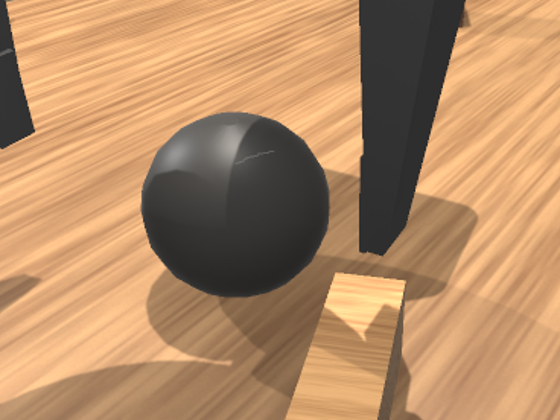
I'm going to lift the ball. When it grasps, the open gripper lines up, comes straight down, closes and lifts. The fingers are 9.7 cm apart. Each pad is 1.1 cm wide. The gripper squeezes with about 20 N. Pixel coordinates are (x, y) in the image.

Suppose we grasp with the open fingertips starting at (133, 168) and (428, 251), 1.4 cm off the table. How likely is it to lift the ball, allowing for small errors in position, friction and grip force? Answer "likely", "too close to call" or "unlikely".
too close to call
